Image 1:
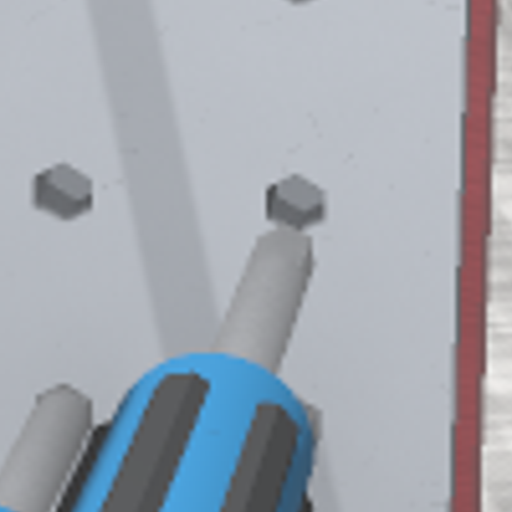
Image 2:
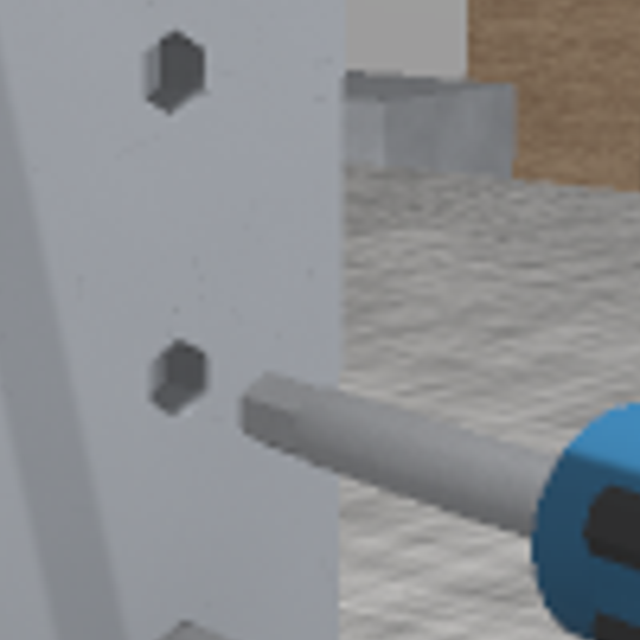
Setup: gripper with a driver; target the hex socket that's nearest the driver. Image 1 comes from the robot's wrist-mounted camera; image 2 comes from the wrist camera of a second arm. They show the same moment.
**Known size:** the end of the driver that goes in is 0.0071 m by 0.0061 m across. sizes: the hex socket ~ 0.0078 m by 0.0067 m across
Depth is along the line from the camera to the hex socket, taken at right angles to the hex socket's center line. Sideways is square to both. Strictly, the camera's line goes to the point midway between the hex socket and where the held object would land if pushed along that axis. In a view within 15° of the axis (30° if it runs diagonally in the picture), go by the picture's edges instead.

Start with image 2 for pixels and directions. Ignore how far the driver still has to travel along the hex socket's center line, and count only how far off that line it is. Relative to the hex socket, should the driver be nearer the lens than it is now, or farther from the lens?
Nearer
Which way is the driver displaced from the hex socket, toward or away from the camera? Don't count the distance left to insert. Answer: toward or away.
away
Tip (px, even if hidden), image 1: (286, 251)
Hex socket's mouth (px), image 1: (295, 205)
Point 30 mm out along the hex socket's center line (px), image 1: (258, 300)
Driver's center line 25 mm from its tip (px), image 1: (254, 336)
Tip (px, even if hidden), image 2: (266, 408)
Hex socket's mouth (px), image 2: (179, 379)
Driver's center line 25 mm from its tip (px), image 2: (424, 459)
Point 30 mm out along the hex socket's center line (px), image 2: (357, 436)
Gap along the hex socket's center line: 1.40 cm
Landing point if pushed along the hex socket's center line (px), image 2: (186, 382)
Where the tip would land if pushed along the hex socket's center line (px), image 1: (302, 208)
